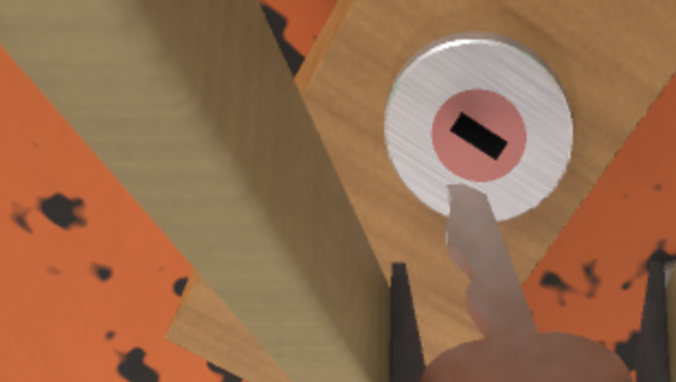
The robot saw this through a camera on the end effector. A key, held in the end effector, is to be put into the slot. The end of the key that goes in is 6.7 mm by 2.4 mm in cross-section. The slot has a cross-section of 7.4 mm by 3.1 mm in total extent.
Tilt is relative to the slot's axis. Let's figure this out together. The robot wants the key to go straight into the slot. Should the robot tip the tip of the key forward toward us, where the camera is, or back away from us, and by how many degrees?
Back away from us, 6 degrees.
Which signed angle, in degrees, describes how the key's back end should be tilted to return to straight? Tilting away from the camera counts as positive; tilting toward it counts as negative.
-6°
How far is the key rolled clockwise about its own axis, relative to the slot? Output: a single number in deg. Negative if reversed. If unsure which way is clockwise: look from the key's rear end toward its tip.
-34
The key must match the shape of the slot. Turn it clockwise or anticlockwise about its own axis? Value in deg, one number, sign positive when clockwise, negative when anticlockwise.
34
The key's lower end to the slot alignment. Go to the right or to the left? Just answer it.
Right
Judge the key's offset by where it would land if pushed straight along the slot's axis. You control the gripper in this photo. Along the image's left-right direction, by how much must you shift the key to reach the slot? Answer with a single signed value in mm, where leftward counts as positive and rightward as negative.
-3 mm
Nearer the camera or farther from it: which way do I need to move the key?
Nearer the camera.
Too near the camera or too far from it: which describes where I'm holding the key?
Too far from it.
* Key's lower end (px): [455, 192]
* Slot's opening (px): [479, 136]
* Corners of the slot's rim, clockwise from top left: [461, 111], [508, 142], [496, 160], [449, 130]
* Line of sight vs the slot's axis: 20°
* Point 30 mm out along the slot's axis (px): [476, 230]
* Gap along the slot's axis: 15 mm
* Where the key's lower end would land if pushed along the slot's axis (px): [458, 149]
